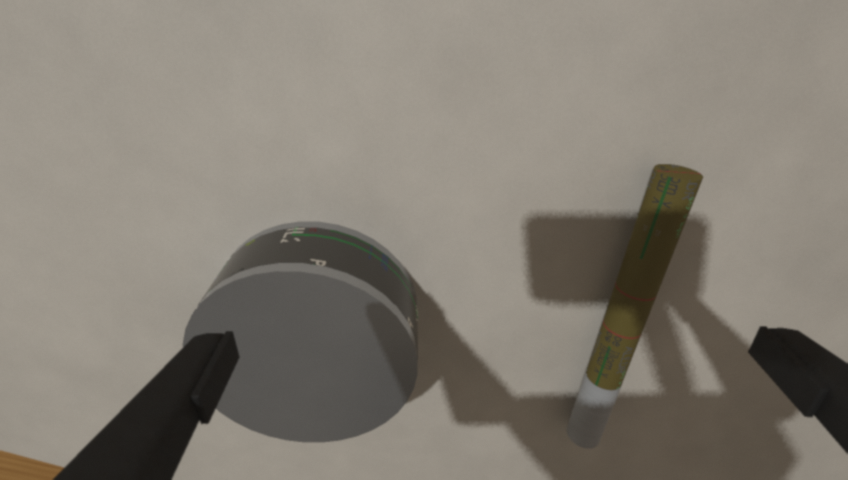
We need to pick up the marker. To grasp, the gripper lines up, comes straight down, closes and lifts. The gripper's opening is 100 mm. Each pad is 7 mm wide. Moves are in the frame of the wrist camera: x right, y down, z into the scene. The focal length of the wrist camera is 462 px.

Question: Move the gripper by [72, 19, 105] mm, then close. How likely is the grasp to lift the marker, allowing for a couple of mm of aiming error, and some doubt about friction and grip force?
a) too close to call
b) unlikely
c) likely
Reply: a

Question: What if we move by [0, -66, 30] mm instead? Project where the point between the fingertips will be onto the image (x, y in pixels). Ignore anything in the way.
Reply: [478, 61]

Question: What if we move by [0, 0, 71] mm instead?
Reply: [464, 296]

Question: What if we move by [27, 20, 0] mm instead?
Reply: [633, 446]

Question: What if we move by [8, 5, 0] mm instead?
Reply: [538, 369]
